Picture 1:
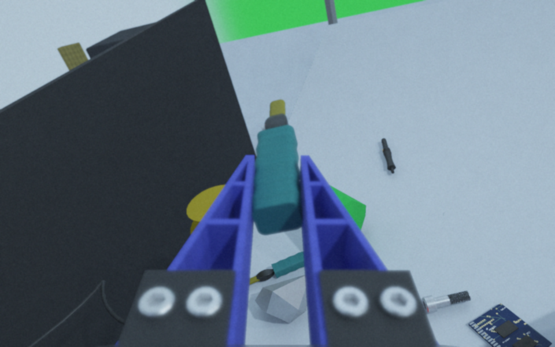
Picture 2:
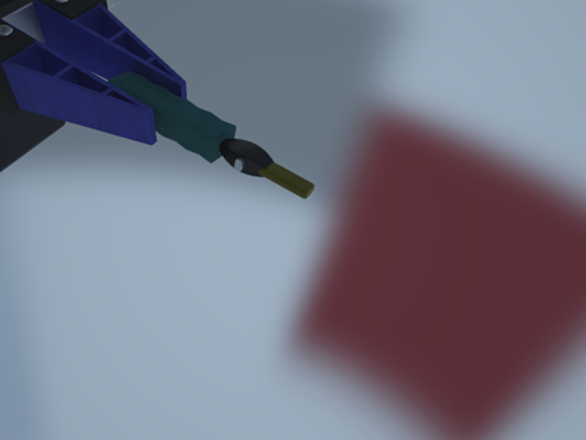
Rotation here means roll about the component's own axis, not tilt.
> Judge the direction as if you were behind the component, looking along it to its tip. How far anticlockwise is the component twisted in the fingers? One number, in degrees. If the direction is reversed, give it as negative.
14

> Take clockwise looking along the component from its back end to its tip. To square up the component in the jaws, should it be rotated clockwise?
yes

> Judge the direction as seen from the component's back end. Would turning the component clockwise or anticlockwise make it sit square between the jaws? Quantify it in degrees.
clockwise, 14 degrees
